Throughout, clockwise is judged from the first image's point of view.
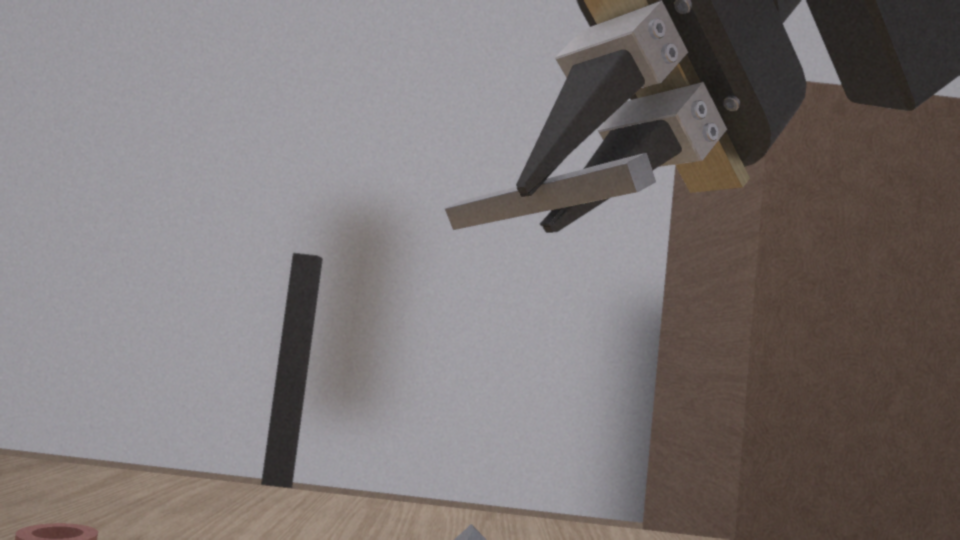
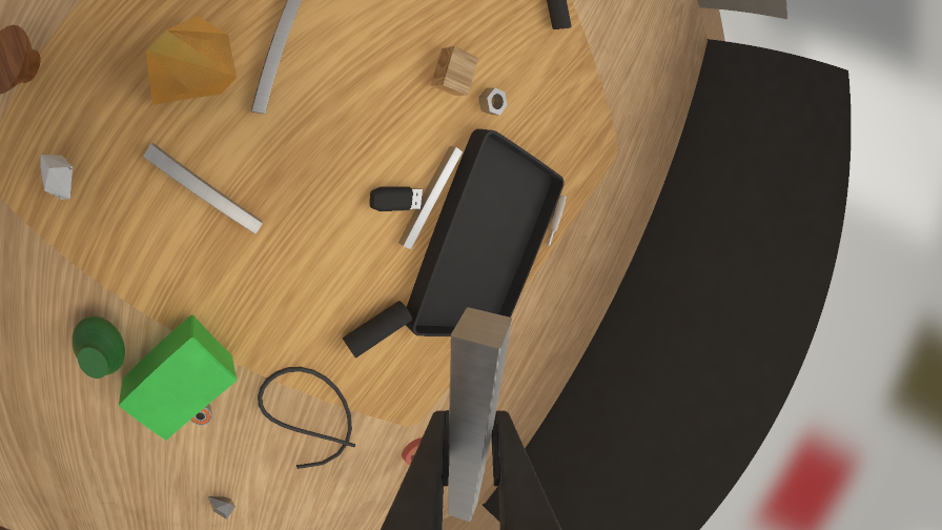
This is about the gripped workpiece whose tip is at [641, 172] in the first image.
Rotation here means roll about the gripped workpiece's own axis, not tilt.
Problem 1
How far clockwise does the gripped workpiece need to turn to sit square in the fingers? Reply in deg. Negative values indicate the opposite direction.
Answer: -19
